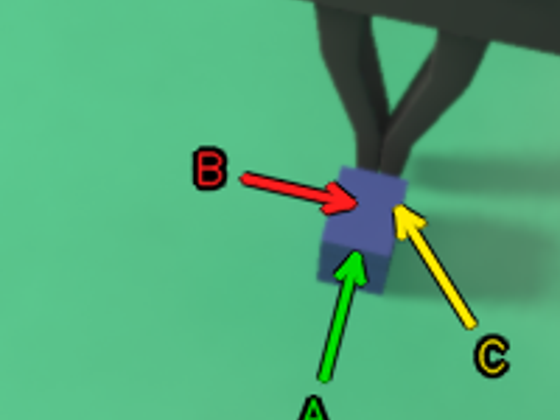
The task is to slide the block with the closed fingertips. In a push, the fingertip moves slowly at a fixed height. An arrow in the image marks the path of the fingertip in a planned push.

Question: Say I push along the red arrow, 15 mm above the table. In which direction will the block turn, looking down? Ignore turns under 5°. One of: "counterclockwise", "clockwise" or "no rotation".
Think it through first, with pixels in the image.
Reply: The push goes from (245, 178) to (350, 203).
In the image, it goes mostly right.
The center of mass is at (361, 231).
The push's line passes above the center of mass.
Pushing right, above the center of mass, turns it clockwise.
Answer: clockwise
